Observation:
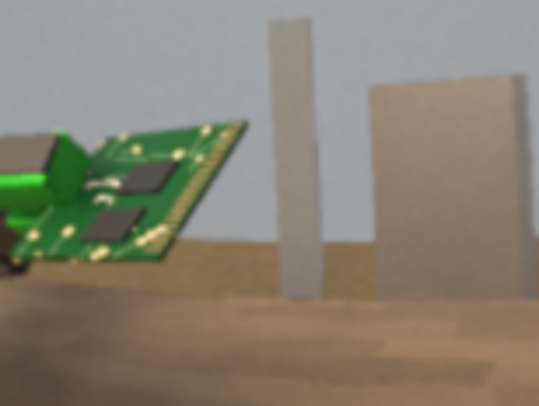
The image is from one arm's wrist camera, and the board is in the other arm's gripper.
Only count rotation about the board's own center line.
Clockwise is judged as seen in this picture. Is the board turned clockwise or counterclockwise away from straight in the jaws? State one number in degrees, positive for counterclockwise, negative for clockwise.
-17
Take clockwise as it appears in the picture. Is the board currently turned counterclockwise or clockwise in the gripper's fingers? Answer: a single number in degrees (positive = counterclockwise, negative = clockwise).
-17
